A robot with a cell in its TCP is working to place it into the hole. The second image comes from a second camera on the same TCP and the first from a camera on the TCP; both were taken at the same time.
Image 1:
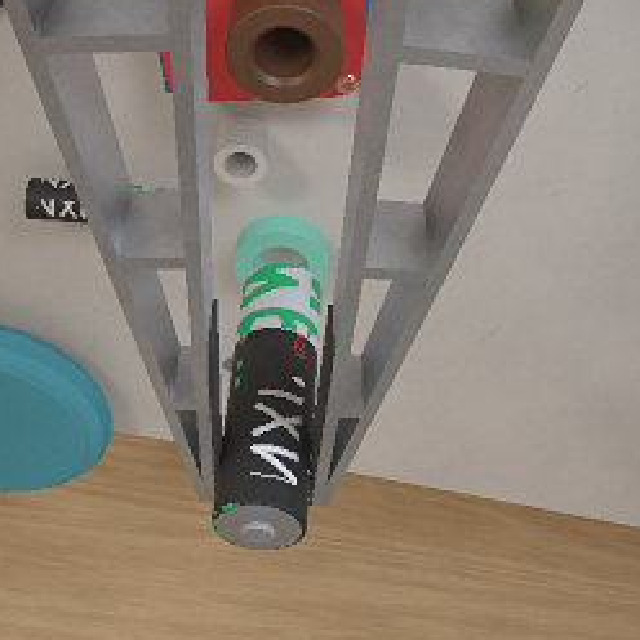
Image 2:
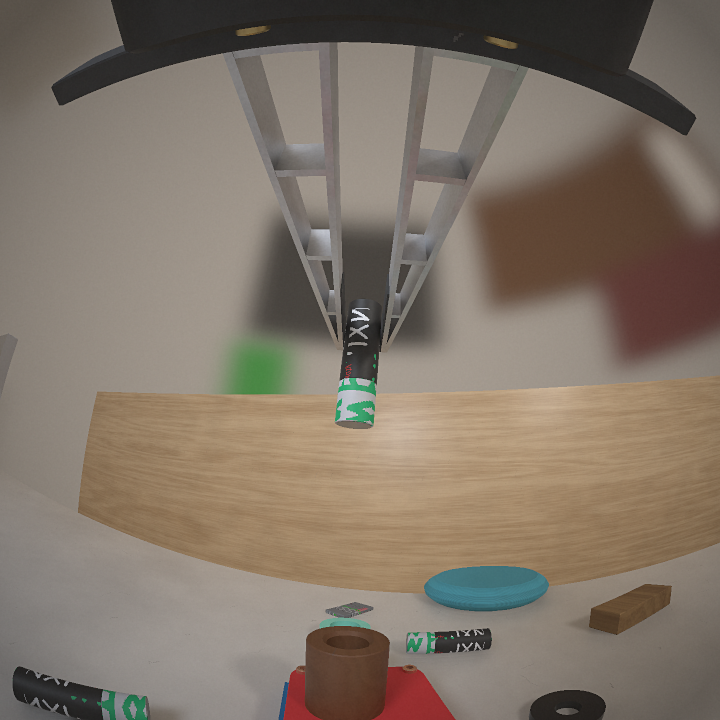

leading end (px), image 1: x=282, y=290
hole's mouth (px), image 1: x=284, y=56
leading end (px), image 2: x=353, y=425
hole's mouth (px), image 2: x=348, y=639
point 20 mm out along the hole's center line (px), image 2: x=350, y=589
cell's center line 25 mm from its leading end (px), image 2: x=360, y=362
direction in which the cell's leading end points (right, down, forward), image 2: [-0.09, 0.92, -0.38]
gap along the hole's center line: 79 mm
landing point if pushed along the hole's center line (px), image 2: x=343, y=636
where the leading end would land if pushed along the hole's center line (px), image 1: x=290, y=67
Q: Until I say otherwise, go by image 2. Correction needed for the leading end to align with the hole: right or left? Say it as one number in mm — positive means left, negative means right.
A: -2
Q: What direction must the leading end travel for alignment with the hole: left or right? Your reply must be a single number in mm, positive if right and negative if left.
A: 2
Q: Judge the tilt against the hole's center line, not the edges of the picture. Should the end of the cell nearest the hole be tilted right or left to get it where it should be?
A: right
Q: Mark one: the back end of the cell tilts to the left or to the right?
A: right
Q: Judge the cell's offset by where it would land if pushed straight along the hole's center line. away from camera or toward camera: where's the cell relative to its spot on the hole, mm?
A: away from camera, 3 mm
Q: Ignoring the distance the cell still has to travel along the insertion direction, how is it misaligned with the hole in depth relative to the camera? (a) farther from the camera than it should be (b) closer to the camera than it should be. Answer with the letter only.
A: a
